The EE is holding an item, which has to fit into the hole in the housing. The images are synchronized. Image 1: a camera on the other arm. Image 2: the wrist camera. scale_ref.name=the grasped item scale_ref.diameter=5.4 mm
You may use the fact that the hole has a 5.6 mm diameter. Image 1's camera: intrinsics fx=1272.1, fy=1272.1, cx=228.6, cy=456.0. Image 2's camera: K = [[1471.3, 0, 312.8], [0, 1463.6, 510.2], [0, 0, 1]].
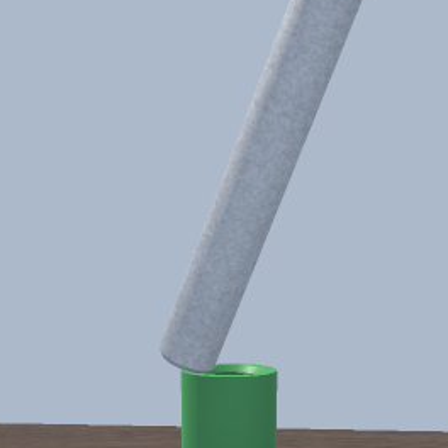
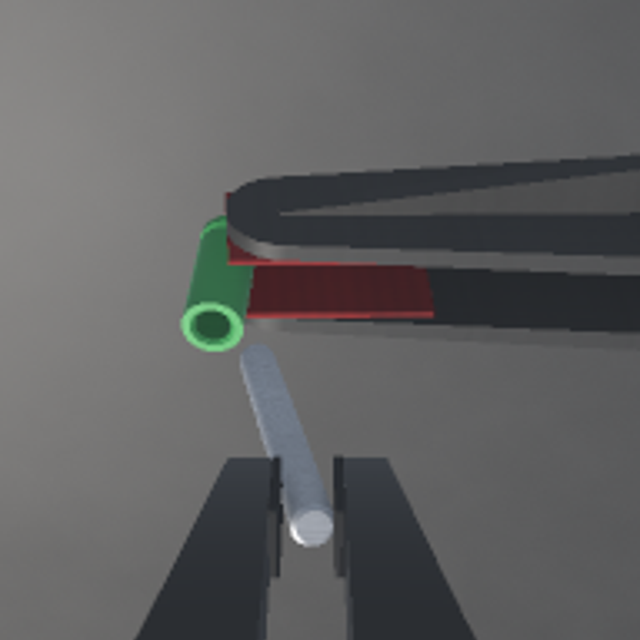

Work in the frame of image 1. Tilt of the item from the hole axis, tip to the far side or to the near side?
far side

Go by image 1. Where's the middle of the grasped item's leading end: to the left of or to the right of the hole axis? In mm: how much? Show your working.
Tip at (184, 361), hole at (229, 369)
Gap along the axis ≈ 1.7 mm
Pushed straight in, it lands at (184, 380)
Its miss has a component of 44.4 px left
Scale that way ≈ 10.72 px/mm
Offset = 44.4 / 10.72 = 4.1 mm
Answer: 4.1 mm left

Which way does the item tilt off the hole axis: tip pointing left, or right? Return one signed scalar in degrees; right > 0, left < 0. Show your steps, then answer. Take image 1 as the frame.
Tip at (184, 361)
30 mm back along its center line: (311, 37)
If it were straight, that would be at (182, 13)
The difference has a component of 127.4 px right
At about 11.99 px/mm, that's 127.4 / 11.99 = 10.6 mm
Its tail end leans asin(10.6 / 30) = 21° that way, so its tip points left
Answer: -21

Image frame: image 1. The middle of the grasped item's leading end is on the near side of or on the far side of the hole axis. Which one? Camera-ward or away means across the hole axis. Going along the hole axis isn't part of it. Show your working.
Image 1: tip at (184, 361), hole at (229, 369)
Image 2: tip at (256, 359), hole at (212, 327)
Let g be the gap along the axis, d the offset away from image 1's camera, and s the offset to the right in image 1
s ≈ -4.1 mm
In image 1 it looks 0.7 mm out along the axis: 0.99 g + 0.14 d = 0.7
In image 2 it looks 7.5 mm across the axis (right is positive): -0.98 d - 0.17 s = 7.5
Solving: g = 1.7 mm, d = -6.9 mm
Answer: near side

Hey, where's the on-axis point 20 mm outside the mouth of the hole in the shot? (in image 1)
(229, 155)

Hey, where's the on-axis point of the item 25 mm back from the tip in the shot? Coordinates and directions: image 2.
(277, 420)

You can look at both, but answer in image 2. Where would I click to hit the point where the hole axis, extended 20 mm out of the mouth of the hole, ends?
(194, 417)

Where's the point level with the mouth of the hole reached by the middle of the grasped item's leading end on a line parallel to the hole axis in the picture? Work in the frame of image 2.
(258, 352)
